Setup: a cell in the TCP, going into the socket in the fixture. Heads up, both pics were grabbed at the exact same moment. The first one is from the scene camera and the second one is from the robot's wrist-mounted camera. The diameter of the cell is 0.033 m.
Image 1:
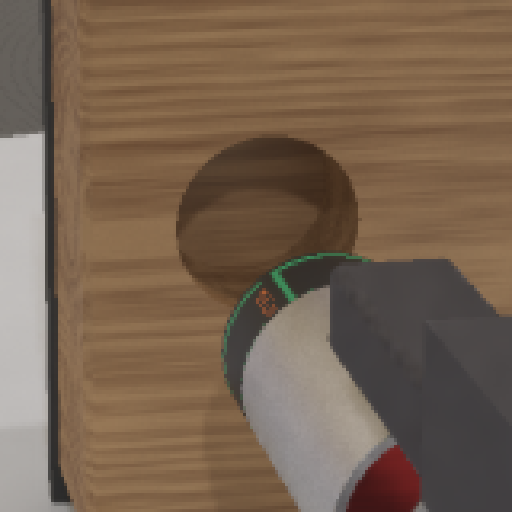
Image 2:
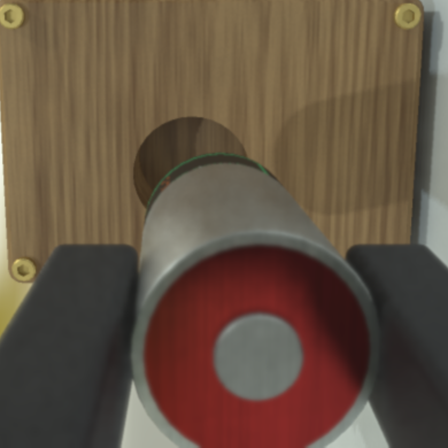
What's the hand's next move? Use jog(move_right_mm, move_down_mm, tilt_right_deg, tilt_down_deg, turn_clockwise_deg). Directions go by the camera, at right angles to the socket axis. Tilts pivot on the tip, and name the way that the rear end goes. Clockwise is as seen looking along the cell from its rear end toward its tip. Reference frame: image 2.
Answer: jog(-6.2, -1.4, -3, 2, 0)
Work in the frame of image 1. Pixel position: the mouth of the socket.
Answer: [267, 224]
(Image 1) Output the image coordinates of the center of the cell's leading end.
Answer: [319, 344]
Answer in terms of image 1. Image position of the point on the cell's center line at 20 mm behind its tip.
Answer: [356, 396]
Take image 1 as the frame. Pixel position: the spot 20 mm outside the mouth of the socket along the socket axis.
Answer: [294, 262]
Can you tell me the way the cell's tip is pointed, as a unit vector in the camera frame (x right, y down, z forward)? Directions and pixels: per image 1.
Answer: [-0.13, -0.29, 0.95]
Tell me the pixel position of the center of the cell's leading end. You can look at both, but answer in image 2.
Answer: [218, 225]
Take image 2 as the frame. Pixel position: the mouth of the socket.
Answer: [191, 174]
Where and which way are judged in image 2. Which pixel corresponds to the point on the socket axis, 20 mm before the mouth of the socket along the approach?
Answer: [191, 193]
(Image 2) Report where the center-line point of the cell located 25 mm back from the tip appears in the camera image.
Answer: [230, 262]
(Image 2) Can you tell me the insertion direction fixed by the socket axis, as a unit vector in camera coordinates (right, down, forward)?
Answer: [0.00, -0.18, 0.98]
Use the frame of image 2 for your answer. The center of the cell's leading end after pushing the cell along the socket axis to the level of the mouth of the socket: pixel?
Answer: [213, 179]
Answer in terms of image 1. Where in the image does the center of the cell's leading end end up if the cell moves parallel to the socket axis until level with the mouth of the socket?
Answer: [260, 258]
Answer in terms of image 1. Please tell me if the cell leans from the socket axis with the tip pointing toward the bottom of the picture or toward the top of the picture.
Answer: up
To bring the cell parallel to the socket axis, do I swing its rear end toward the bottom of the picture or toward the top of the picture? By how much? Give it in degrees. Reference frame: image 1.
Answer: up, 3°
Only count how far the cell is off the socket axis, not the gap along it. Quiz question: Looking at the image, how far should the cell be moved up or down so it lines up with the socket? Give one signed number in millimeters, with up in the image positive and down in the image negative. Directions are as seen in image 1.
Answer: +6.3 mm
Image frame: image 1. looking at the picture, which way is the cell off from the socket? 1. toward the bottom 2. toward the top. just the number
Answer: 1
